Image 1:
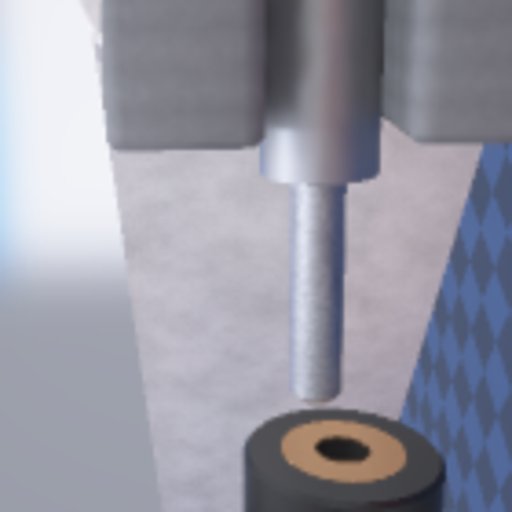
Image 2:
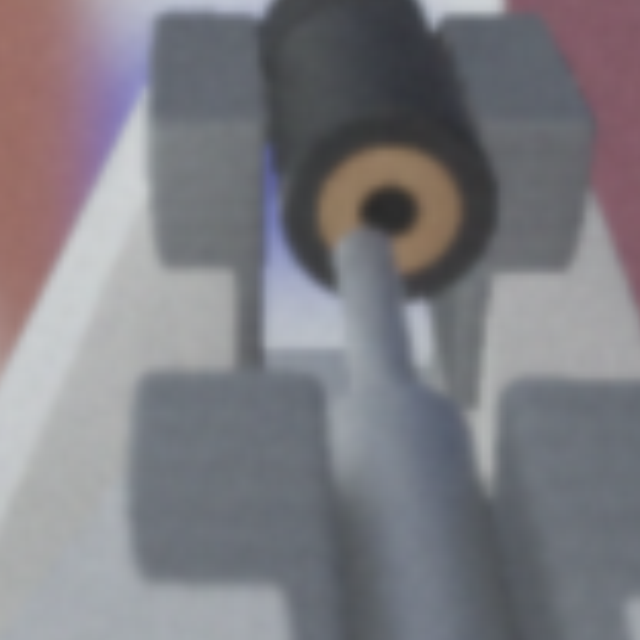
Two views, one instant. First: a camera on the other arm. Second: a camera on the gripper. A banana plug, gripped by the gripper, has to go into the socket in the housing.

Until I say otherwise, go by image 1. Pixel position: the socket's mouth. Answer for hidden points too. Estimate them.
(342, 449)
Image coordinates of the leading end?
(316, 395)
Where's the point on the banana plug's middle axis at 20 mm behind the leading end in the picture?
(319, 145)
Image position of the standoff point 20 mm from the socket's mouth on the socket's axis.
(353, 204)
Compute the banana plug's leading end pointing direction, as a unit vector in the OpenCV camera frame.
[0.03, 0.96, 0.26]
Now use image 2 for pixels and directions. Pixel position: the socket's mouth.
(389, 211)
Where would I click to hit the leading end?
(364, 248)
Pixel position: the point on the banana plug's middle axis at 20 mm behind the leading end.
(399, 474)
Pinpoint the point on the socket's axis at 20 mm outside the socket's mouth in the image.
(438, 401)
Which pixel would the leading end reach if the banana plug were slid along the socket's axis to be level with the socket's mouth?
(356, 212)
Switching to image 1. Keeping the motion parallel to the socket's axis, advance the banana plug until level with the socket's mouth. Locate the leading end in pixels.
(314, 449)
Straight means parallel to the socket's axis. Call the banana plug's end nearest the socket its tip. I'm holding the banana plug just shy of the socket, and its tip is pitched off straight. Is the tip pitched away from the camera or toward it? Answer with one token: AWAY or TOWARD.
AWAY
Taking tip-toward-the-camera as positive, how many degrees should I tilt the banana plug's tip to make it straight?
3 degrees
